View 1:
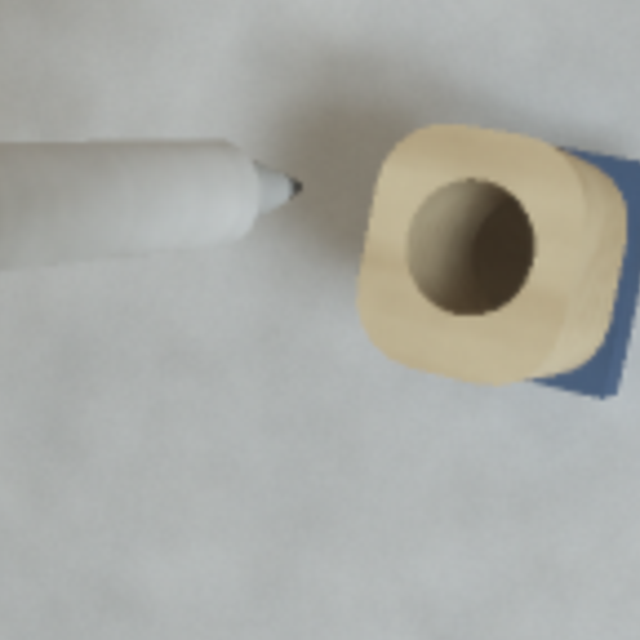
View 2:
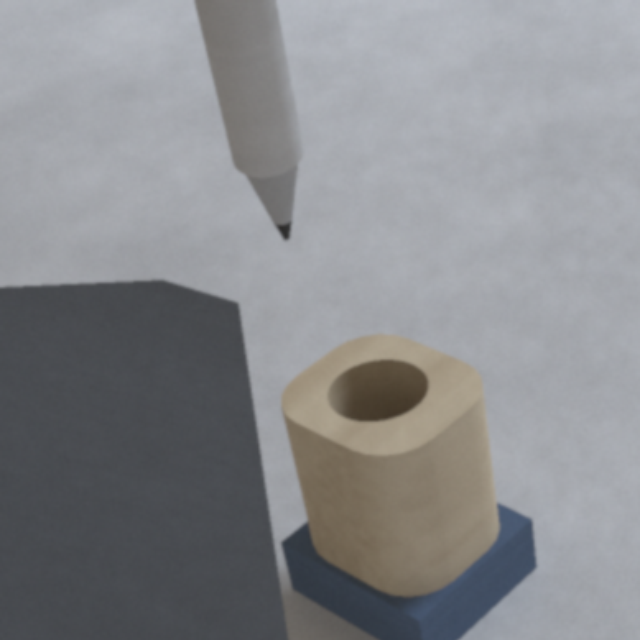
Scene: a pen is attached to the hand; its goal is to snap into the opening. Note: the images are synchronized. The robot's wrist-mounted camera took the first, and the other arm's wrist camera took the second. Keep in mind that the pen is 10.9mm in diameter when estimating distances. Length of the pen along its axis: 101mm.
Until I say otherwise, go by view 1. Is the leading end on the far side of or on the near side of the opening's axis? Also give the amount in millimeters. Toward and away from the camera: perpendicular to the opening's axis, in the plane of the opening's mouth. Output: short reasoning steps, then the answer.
View 1: leading end at x=298, y=186, opening at x=469, y=247
View 2: leading end at x=286, y=238, opening at x=377, y=389
Let g be the gap along the axis, d the offset away from view 1's camera, and s the offset downward in view 1
s ≈ -3.6 mm
In view 1 it looks 19.8 mm out along the axis: 0.28 g + 0.96 d + 0.03 s = 19.8
In view 2 it looks 26.1 mm out along the axis: 0.8 g - 0.4 d - 0.44 s = 26.1
Solving: g = 35.8 mm, d = 10.3 mm
Answer: far side, 10.3 mm

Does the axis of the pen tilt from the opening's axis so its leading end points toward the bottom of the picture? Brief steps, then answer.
Leading end at x=298, y=186
30 mm back along its center line: x=134, y=198
If it were straight, that would be at x=170, y=161
The difference has a component of 42.5 px toward the bottom of the picture
At about 10.74 px/mm, that's 42.5 / 10.74 = 4.0 mm
Its back end leans asin(4.0 / 30) = 8° that way, so its leading end points toward the top of the picture
Answer: no

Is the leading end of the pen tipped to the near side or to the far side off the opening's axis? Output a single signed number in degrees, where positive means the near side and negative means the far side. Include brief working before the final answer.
If it were straight, the pen would be seen about 24° from end-on
It's seen about 31° from end-on
Its back end leans 31 - 24 = 7° to the far side, so its leading end points to the near side
Answer: 7

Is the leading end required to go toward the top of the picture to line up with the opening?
no
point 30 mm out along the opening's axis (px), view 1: x=395, y=236
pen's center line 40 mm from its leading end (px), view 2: x=238, y=15
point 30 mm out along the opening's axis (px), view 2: x=352, y=243
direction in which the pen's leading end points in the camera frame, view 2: [0.12, 0.63, 0.77]
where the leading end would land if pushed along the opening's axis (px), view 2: x=323, y=414
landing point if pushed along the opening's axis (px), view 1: x=402, y=207
